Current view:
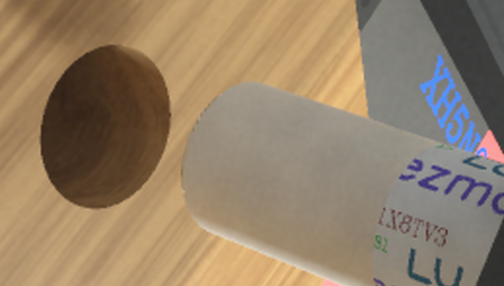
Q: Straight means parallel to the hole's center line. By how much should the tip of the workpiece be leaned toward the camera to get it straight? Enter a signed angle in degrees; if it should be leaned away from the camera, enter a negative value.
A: -2°
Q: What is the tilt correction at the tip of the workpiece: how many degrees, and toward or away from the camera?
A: 2° away from the camera
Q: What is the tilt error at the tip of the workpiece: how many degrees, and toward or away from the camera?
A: 2° toward the camera
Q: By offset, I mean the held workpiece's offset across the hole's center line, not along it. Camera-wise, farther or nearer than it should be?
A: Farther
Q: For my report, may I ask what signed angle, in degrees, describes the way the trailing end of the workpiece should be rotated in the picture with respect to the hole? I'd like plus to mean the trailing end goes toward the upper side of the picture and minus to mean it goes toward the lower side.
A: +2°
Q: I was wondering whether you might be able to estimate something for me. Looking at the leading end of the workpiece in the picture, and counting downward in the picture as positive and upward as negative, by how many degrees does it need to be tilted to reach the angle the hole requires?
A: +2°
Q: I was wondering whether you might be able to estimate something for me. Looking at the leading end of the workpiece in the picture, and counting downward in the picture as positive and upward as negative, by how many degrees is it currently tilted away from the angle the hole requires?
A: -2°
